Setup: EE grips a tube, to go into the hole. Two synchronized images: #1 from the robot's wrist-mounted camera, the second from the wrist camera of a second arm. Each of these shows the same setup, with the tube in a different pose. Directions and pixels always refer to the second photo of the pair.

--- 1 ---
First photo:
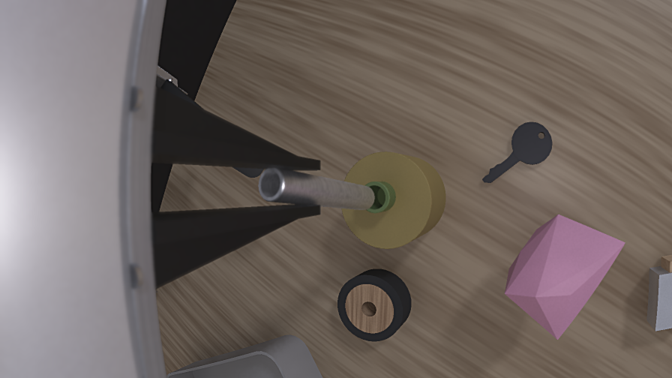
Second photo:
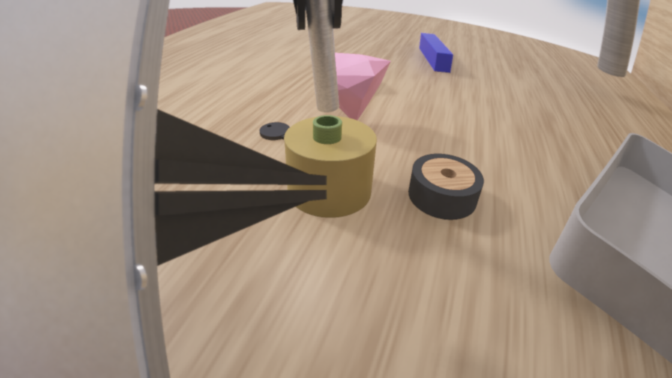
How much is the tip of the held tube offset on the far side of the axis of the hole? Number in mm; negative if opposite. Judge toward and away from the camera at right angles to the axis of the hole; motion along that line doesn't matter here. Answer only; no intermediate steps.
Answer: -1.8
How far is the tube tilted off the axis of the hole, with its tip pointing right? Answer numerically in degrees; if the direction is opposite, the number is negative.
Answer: 6
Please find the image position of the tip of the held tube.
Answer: (328, 106)

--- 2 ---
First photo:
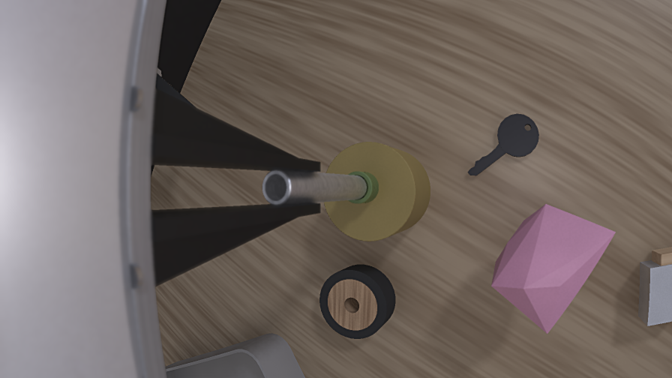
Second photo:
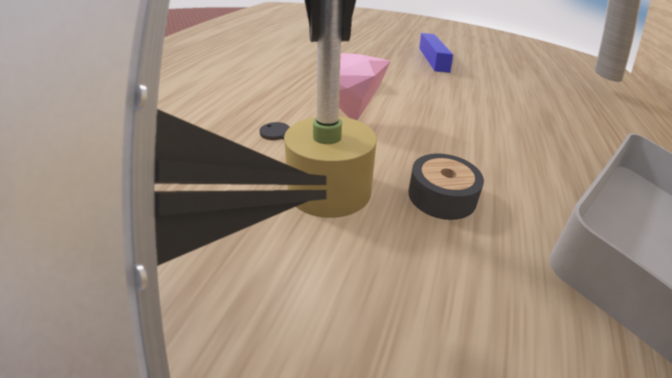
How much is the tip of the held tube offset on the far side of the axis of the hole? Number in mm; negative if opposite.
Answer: 0.0
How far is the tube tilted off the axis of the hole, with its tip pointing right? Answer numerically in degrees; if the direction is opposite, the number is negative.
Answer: 0
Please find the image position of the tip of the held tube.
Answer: (327, 118)
